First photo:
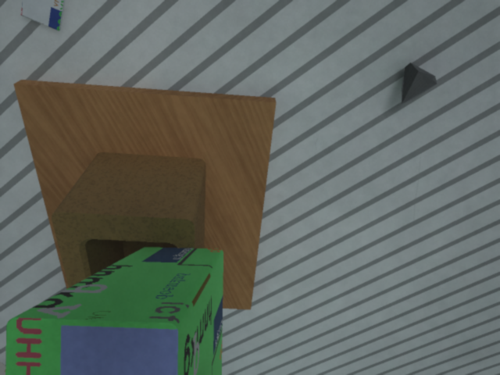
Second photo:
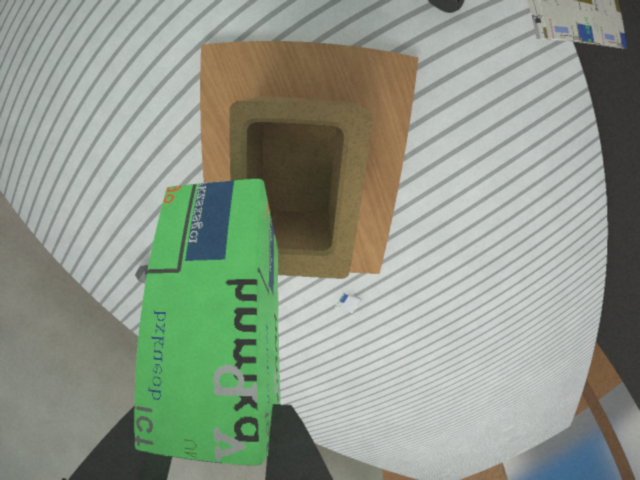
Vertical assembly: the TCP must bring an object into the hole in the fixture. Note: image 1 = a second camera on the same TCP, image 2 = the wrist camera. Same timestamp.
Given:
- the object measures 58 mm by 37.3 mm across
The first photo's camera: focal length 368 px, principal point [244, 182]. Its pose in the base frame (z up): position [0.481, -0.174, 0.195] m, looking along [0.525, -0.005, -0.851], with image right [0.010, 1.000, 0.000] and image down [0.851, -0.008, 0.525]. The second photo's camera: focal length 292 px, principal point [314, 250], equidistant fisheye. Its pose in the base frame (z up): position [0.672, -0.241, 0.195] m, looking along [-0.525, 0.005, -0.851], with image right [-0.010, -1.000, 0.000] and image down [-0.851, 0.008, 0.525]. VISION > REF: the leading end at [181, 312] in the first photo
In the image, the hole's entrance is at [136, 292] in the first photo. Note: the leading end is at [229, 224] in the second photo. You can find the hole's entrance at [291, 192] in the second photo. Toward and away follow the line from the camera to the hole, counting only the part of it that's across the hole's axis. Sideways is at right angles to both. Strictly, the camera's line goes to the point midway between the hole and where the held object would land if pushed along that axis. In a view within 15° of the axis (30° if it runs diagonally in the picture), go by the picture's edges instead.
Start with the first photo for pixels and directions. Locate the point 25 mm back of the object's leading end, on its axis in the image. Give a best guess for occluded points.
[166, 335]

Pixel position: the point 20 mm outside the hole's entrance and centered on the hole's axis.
[125, 327]

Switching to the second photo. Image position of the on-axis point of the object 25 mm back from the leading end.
[224, 278]

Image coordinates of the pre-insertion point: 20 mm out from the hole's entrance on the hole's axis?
[288, 209]

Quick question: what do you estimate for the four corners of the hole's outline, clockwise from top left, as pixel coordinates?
[245, 122], [345, 127], [331, 253], [248, 248]

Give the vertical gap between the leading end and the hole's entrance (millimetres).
18.0

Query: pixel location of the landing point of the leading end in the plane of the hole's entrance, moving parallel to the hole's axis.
[239, 207]

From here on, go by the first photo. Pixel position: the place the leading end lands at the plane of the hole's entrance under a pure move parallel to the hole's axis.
[186, 282]

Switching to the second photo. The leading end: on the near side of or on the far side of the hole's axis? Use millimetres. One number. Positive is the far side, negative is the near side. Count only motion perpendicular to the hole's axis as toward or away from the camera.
17.8

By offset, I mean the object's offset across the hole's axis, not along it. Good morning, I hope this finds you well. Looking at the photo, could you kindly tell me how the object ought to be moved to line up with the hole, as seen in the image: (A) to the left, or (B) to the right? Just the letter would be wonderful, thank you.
B

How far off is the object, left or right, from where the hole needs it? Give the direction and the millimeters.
20.4 mm left

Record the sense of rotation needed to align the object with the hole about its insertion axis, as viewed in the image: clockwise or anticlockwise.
clockwise

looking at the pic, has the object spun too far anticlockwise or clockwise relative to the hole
anticlockwise

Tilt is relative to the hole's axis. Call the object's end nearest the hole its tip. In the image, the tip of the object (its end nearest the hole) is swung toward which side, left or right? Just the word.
left

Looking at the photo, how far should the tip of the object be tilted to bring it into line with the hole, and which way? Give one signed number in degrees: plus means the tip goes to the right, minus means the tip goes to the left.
16°

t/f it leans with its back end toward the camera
false

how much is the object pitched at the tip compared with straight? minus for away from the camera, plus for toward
+28°

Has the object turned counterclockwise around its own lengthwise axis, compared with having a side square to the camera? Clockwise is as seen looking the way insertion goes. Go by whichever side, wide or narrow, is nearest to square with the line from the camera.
yes

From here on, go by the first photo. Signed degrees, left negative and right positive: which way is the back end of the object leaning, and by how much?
-11°
